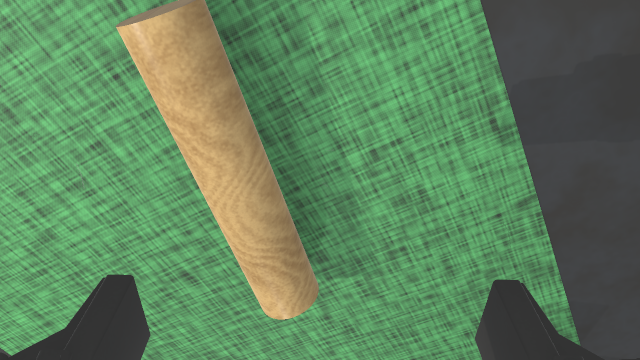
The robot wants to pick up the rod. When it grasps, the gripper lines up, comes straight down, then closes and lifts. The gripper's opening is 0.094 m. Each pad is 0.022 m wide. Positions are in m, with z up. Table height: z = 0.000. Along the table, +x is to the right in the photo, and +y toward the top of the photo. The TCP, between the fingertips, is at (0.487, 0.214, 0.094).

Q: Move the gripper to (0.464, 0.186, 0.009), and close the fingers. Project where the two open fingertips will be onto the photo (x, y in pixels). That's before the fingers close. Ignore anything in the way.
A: (169, 207) and (365, 210)

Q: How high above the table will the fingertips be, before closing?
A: 0.009 m

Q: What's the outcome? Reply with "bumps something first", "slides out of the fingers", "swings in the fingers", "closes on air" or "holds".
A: holds

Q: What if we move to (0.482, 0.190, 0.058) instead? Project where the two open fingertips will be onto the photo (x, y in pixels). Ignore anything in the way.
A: (176, 277) and (425, 280)

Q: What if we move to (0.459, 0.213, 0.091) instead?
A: (47, 302) and (380, 306)

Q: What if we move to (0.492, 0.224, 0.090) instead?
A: (157, 272) and (503, 276)
